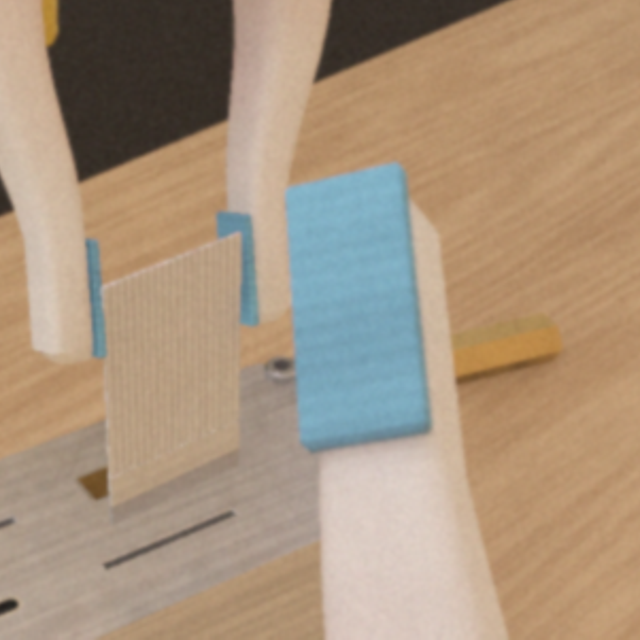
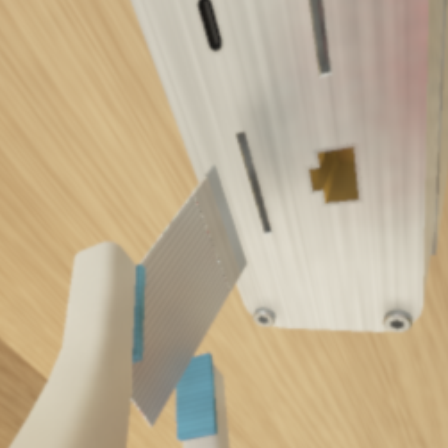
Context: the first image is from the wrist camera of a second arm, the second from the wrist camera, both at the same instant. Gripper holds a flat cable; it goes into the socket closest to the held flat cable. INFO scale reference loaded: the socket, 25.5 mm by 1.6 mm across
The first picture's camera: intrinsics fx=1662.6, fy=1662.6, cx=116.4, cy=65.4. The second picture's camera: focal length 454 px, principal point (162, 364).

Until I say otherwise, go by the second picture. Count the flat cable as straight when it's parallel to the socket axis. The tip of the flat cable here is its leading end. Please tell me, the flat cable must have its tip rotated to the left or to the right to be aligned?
To the left.

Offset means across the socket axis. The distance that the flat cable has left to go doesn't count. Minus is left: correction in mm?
1.9 mm

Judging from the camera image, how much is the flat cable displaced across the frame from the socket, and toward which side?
1.9 mm toward the left

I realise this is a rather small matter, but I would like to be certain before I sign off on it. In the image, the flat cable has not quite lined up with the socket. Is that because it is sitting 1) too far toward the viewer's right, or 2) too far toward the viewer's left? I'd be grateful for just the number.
2

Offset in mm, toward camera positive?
-1.1 mm

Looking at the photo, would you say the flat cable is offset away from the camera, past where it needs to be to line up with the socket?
Yes

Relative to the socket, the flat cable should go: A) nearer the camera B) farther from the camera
A
